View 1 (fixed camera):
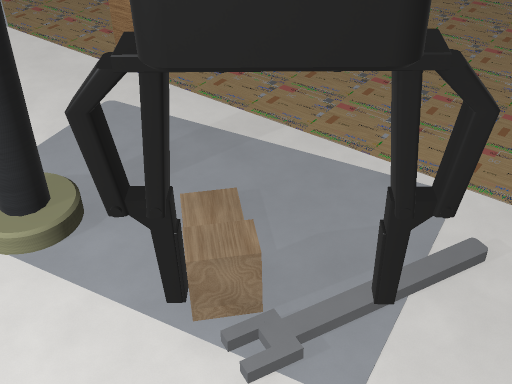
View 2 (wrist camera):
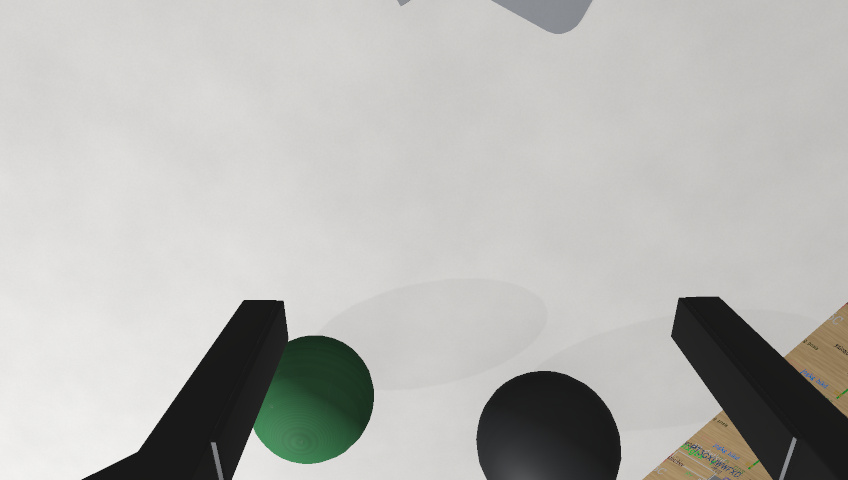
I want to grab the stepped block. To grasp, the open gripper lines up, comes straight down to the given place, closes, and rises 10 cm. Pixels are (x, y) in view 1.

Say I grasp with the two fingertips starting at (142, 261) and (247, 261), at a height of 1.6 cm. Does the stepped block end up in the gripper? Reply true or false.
false
